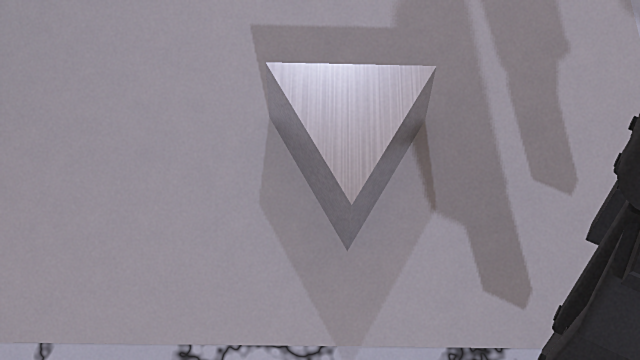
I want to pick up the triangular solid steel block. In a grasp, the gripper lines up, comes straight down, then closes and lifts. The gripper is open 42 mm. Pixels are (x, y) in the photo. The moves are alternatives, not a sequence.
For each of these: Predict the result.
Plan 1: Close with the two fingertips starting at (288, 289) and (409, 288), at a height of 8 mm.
The fingers miss it, and close on air.
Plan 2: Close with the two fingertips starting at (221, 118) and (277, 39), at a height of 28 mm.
It slips out of the fingers as they lift.
